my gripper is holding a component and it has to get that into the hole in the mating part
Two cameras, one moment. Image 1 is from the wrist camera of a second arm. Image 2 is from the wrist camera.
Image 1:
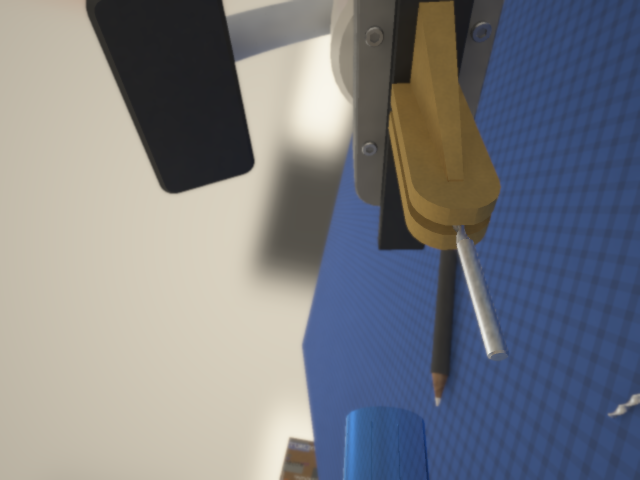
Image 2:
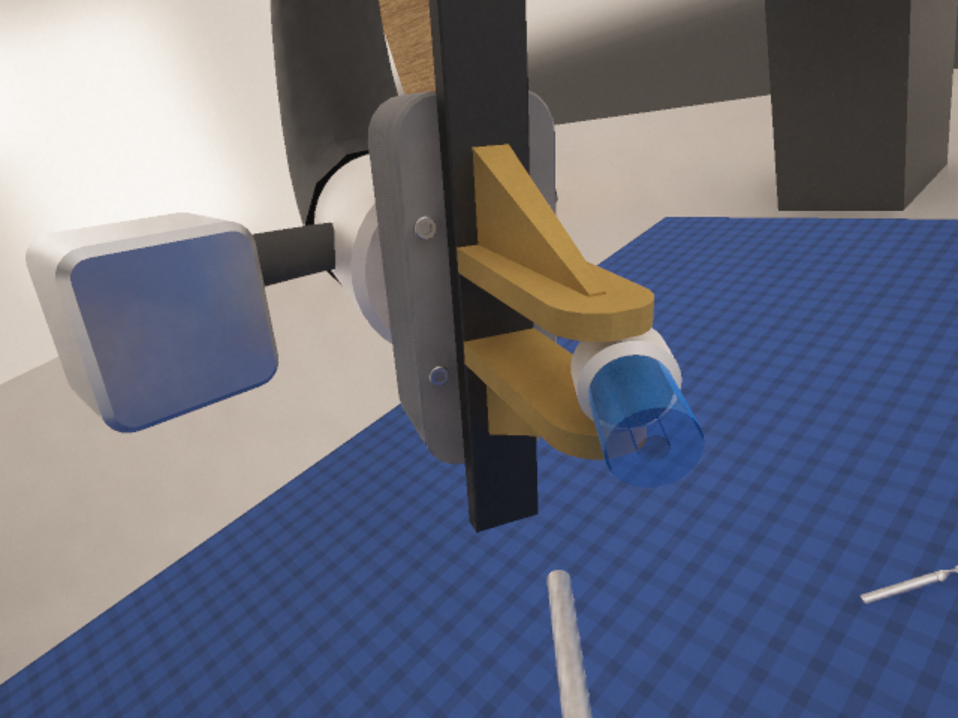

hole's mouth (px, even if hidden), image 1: (384, 422)
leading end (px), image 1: (499, 357)
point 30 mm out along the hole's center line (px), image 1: (382, 279)
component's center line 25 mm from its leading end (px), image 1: (463, 237)
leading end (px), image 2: (558, 577)
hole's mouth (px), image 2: (653, 449)
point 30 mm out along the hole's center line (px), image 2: (739, 660)
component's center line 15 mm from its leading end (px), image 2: (571, 677)
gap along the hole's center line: 6.3 mm
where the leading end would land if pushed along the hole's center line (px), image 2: (553, 542)
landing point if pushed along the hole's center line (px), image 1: (508, 398)

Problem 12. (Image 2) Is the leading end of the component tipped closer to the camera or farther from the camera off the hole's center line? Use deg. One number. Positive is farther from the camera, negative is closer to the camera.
4

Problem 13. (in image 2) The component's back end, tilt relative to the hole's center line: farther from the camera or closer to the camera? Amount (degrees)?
closer, 4 degrees

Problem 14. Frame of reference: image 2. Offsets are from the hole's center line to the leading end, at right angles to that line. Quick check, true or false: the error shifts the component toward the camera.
False

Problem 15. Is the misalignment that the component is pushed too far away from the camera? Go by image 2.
Yes
